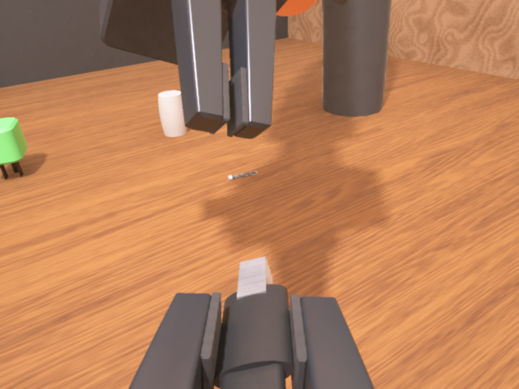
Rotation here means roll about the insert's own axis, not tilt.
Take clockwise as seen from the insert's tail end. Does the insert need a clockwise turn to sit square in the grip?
yes

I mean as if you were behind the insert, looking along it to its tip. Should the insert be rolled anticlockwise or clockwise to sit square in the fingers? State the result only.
clockwise
